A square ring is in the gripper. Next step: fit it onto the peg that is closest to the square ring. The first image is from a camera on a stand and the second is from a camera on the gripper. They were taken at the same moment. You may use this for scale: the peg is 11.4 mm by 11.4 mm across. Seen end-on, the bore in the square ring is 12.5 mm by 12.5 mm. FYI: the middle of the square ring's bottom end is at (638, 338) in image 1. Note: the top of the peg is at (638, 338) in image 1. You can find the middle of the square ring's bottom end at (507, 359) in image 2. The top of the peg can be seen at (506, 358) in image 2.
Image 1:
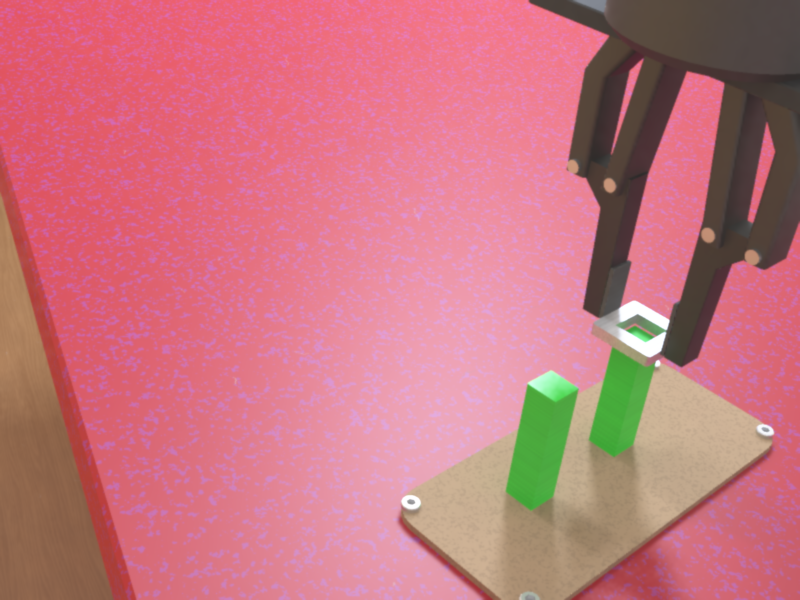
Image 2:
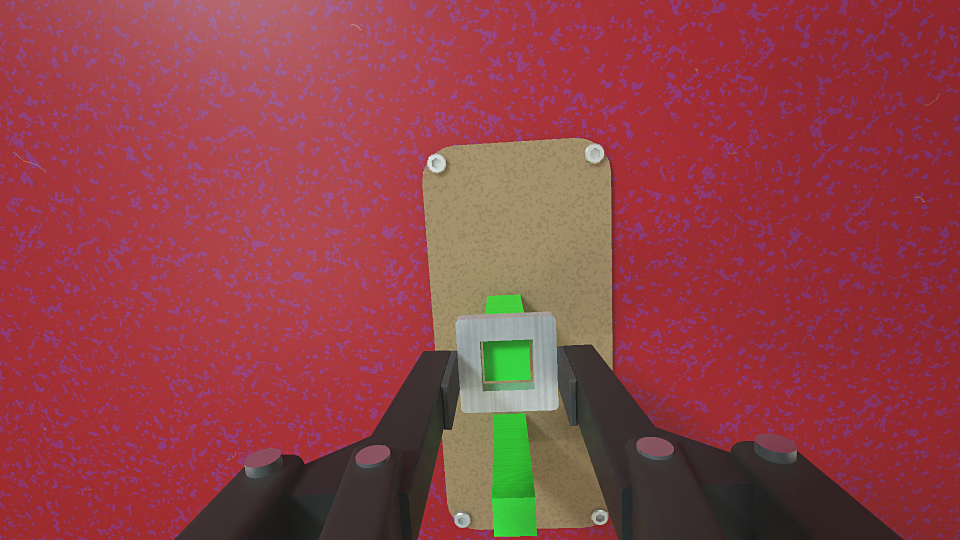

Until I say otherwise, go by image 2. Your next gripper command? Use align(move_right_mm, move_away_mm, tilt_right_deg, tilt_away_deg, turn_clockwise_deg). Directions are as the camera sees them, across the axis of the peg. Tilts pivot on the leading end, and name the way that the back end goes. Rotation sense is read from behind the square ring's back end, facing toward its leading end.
align(-0.1, 0.0, 0, 0, 0)

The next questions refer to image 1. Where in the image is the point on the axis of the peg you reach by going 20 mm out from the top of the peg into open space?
(651, 288)

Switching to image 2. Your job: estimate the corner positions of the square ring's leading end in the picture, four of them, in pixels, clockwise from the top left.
(456, 315), (553, 310), (556, 401), (462, 405)

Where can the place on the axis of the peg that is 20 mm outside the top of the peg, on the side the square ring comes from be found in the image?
(508, 394)

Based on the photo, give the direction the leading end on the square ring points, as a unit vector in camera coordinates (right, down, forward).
[0.04, -0.17, 0.98]

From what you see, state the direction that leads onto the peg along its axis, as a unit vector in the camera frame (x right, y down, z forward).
[0.04, -0.17, 0.98]

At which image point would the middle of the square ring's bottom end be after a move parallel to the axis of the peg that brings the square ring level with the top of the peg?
(507, 358)

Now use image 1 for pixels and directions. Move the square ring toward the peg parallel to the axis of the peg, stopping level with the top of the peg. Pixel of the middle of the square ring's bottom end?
(638, 338)
